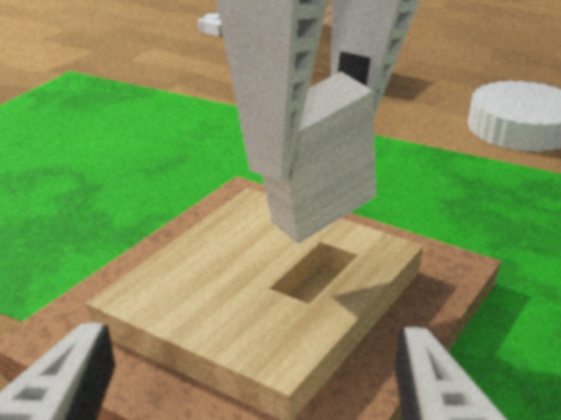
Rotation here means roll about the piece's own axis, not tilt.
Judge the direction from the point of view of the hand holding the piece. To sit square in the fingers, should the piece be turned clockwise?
no
